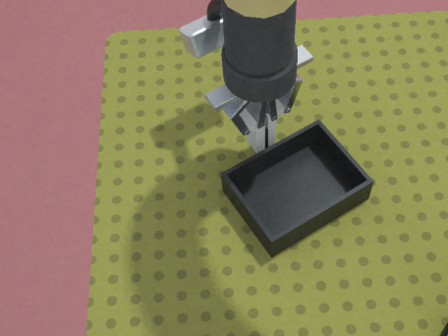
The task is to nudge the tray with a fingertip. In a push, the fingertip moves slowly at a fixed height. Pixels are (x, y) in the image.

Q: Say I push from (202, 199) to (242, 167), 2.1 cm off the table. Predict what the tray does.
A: It slides, and turns clockwise by about 20° (seen from above).

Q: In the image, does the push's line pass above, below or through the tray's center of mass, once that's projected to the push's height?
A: Above it

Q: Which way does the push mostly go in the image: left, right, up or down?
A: right
